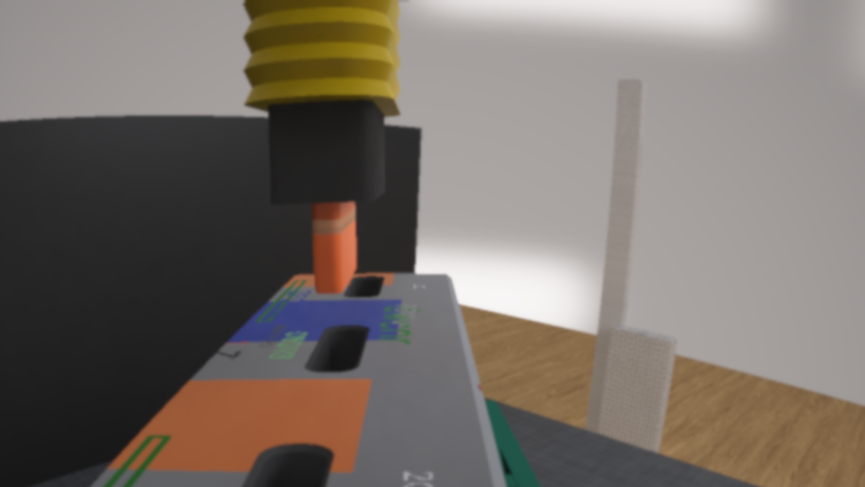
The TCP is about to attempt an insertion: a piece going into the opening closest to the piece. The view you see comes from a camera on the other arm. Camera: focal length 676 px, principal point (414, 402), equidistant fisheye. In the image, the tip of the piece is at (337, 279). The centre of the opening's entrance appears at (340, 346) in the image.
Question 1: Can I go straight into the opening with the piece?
Yes. It's lined up and straight, so push it straight in.
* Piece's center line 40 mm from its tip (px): (332, 49)
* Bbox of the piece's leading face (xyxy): [316, 268, 355, 294]
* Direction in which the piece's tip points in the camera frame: [0.01, 0.94, 0.35]
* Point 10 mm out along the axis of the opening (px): (338, 290)
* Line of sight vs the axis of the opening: 75 degrees
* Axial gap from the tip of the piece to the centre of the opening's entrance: 0.0120 m
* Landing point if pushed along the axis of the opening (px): (340, 346)
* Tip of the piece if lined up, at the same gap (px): (337, 279)
